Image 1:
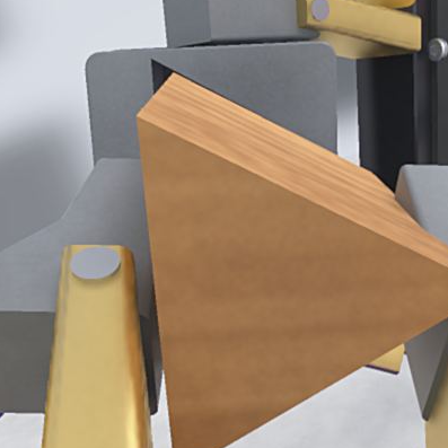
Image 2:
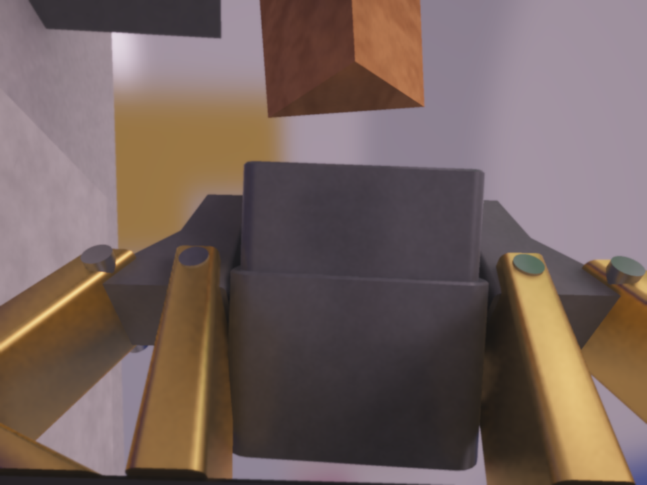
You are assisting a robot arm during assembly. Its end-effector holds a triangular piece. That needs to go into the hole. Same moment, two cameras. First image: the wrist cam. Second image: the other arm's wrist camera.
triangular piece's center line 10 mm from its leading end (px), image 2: [345, 45]
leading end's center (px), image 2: [348, 99]
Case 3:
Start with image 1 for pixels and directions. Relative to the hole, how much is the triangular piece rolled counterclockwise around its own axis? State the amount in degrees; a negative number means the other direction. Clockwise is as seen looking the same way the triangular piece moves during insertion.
1
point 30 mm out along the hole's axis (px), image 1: [205, 179]
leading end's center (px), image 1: [246, 180]
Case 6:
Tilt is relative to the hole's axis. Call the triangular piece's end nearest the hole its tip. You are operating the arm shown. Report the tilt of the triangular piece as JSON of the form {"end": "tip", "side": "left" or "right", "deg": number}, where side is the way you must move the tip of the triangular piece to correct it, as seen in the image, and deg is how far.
{"end": "tip", "side": "right", "deg": 2}
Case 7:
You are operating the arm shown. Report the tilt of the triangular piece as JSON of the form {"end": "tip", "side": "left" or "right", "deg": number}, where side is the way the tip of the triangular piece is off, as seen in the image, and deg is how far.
{"end": "tip", "side": "left", "deg": 2}
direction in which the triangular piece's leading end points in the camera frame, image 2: [0.06, 0.99, 0.08]
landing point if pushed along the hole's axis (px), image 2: [344, 176]
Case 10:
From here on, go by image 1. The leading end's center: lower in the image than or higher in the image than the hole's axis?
lower
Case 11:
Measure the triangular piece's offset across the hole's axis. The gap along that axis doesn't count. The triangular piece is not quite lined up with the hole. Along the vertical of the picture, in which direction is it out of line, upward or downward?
Downward
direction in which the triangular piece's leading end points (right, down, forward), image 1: [-0.04, -0.31, 0.95]
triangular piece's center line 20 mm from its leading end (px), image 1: [253, 217]
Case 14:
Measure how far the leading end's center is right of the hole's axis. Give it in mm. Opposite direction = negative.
5
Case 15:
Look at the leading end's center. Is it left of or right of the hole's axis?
right
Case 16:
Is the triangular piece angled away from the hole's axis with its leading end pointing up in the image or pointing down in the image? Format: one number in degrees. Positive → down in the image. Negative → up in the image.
-6
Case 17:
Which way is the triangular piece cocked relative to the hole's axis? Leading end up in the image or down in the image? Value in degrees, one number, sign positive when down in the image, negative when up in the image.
-6
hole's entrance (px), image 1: [215, 157]
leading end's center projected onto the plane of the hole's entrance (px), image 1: [245, 170]
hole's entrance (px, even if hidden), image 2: [355, 179]
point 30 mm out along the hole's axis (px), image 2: [362, 31]
